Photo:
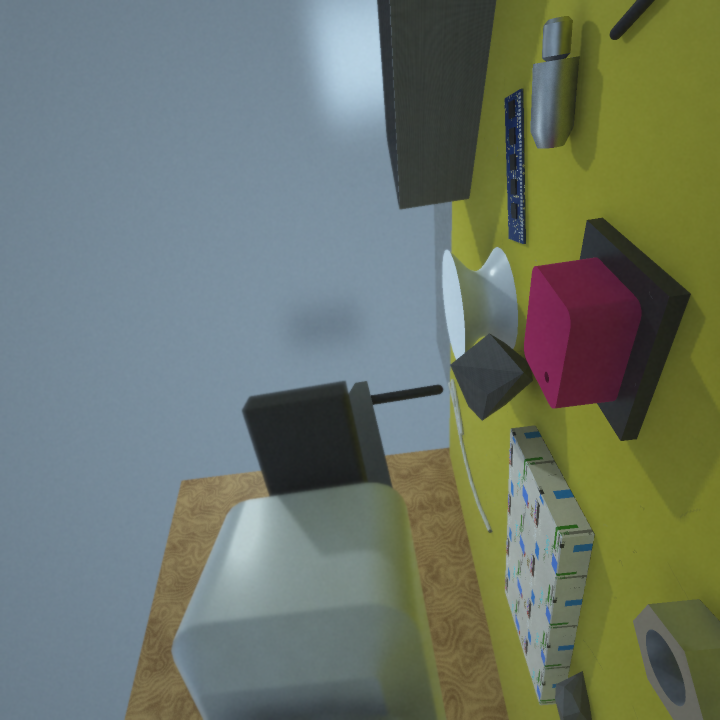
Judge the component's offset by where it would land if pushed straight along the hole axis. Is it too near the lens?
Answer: Yes
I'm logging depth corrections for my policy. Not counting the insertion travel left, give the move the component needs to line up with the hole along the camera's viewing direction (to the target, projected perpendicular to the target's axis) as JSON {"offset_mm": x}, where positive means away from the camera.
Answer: {"offset_mm": 2.6}
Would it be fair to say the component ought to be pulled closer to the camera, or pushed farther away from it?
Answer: pushed
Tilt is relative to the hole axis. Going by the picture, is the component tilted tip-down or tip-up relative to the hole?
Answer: tip-up
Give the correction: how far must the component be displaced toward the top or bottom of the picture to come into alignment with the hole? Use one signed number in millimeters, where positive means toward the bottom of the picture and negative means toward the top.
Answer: +0.8 mm
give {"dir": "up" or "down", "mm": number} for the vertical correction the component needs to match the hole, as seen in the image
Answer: {"dir": "down", "mm": 0.8}
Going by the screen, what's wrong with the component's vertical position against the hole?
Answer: It's high
